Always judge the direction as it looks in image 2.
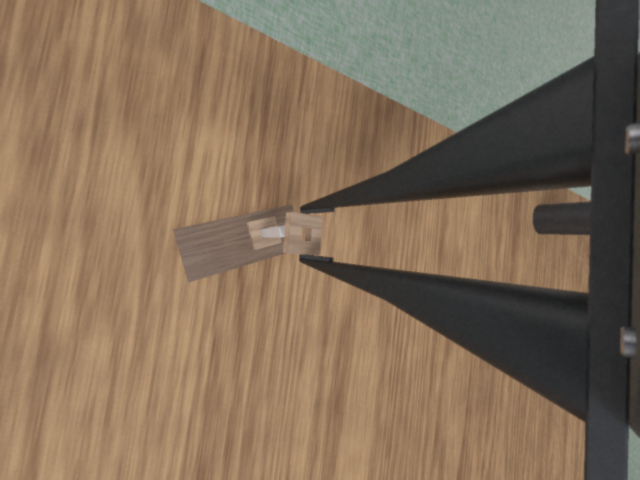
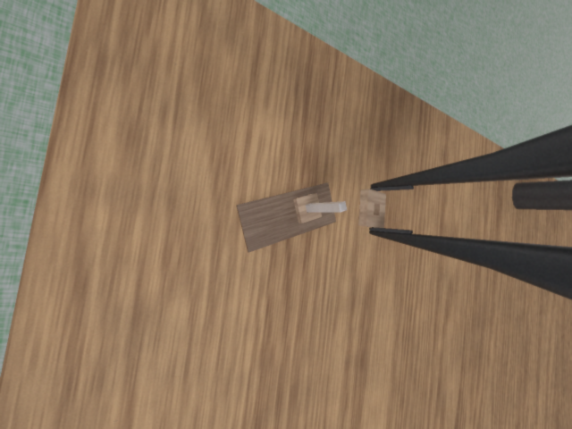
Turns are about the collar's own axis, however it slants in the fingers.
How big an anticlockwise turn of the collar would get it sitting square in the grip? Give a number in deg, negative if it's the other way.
4.2
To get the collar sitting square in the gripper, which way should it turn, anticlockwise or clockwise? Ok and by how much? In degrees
anticlockwise, 4.2°
